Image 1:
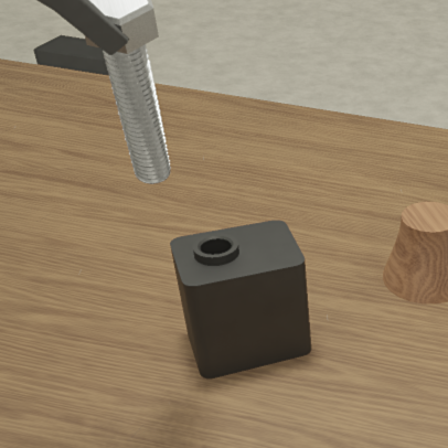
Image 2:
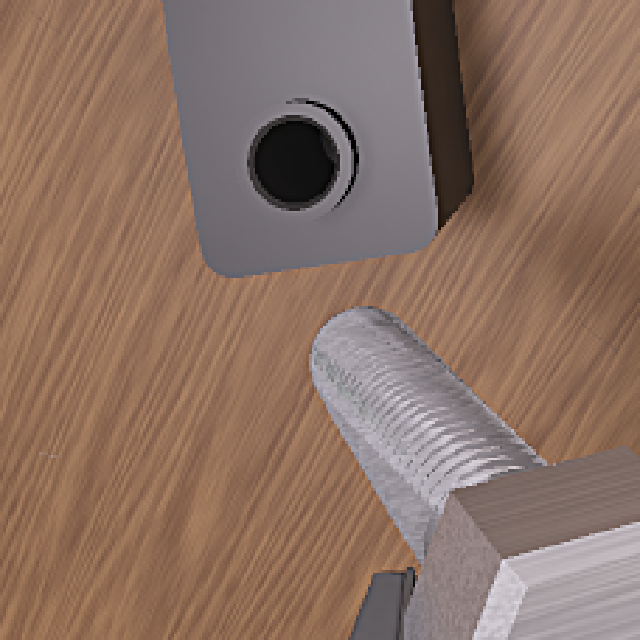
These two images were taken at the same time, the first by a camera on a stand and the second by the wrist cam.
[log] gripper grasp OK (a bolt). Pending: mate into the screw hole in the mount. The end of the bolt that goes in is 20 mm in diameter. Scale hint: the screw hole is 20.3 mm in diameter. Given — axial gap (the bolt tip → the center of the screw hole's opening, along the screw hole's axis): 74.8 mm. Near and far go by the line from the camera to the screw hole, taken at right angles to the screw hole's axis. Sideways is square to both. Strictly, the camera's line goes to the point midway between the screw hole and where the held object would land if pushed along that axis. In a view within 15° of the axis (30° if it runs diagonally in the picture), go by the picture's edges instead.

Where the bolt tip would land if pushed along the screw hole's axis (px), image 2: (422, 274)
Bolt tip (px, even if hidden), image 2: (361, 358)
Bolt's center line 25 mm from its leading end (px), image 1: (146, 142)
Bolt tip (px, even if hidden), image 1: (153, 171)
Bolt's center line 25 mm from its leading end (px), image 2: (390, 395)
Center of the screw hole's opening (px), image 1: (215, 245)
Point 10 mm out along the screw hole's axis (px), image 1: (213, 232)
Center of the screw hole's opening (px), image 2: (293, 162)

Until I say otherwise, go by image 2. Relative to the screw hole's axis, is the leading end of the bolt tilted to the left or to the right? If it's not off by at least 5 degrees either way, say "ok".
Left

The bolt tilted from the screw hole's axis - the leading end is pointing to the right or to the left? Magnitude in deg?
22.0 degrees left
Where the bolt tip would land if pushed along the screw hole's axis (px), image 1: (173, 276)

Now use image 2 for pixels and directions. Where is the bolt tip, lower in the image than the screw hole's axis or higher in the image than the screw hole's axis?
Lower
